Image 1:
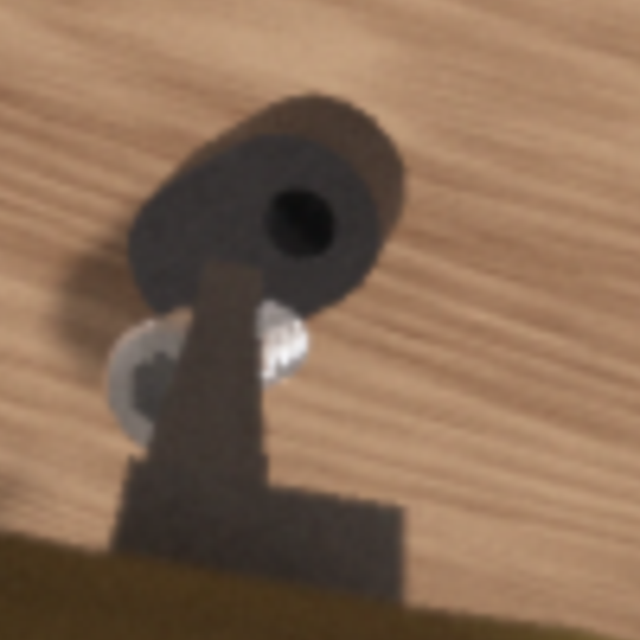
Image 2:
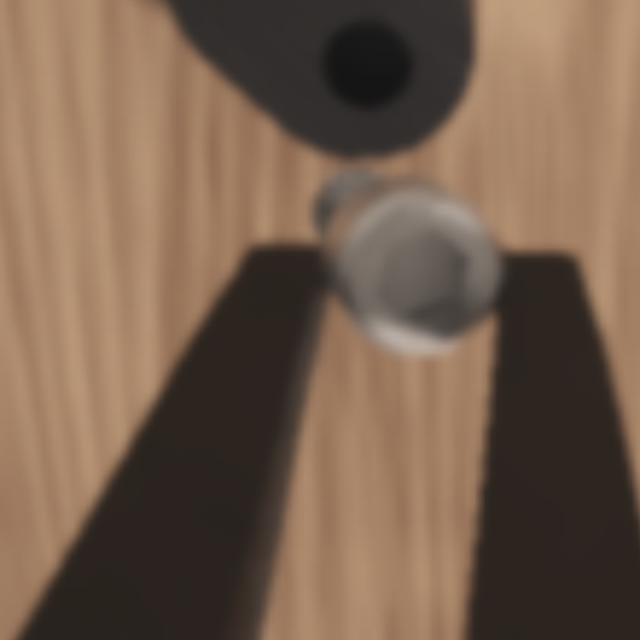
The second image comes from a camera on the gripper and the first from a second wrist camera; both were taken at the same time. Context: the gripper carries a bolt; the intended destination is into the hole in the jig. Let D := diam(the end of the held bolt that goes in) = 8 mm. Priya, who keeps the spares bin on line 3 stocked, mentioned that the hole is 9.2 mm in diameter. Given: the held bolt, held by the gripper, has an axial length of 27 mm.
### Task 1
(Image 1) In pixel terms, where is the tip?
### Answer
[273, 341]
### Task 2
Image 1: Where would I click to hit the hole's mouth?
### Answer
[300, 223]
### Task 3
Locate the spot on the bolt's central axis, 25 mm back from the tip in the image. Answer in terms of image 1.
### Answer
[174, 386]
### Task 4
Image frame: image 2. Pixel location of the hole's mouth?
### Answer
[366, 65]
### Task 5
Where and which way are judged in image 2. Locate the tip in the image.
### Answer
[354, 211]
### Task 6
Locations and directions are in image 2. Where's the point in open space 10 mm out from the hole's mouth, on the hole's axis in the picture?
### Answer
[359, 91]
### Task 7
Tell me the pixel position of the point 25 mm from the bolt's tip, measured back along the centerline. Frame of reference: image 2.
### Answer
[417, 268]
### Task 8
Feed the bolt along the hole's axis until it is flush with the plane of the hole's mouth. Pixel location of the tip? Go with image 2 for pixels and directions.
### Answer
[374, 114]
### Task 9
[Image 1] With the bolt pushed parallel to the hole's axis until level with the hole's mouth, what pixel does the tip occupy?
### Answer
[341, 231]
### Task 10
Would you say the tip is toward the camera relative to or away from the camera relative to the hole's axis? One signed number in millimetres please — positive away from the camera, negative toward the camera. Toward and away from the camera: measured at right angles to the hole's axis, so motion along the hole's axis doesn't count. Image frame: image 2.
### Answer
4.8
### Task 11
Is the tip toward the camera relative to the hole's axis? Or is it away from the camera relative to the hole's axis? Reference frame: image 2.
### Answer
away
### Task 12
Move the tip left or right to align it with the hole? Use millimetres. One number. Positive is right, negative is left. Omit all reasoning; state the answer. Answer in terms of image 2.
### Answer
-1.9
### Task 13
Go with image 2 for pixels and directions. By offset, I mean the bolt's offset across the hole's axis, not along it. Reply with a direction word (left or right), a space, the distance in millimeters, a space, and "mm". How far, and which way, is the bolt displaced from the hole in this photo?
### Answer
right 1.9 mm
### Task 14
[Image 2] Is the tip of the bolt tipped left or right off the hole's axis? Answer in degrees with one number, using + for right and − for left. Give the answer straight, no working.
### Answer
-12.2
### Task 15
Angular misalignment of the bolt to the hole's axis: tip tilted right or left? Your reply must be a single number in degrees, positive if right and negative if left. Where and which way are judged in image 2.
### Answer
-12.2
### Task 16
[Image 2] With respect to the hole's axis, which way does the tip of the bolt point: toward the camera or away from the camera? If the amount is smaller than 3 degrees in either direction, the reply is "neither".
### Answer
away
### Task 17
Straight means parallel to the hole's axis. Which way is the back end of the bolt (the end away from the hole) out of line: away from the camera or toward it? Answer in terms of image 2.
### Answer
Toward it
